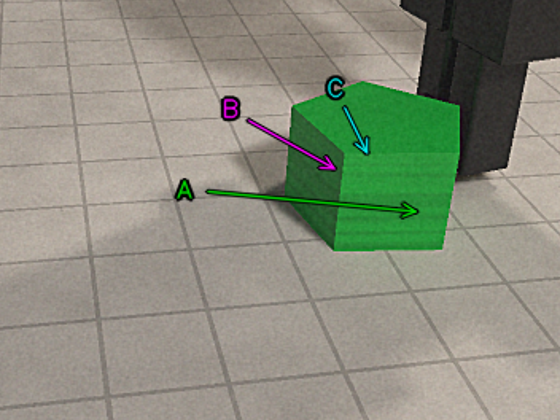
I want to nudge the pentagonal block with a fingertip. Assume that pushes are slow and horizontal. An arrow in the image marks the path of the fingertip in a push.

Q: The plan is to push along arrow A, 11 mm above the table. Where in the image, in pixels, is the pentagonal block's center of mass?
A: (376, 165)

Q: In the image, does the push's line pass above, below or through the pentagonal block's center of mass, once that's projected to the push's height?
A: Below it

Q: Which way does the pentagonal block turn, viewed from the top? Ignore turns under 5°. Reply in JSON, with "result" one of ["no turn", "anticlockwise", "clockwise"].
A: {"result": "anticlockwise"}
